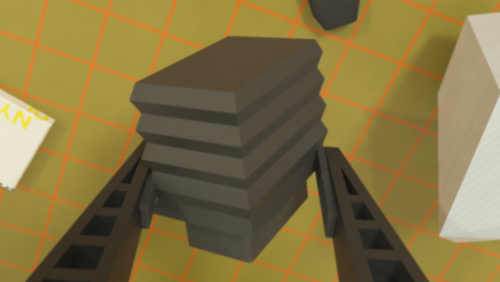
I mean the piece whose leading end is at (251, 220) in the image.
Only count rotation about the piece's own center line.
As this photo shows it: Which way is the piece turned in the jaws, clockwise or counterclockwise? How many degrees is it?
30° clockwise
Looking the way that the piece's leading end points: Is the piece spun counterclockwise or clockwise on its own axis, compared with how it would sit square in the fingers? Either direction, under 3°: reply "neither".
Clockwise
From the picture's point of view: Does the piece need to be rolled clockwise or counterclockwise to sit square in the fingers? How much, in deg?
30° counterclockwise
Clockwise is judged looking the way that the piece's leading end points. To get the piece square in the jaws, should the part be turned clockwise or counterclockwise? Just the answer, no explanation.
Counterclockwise
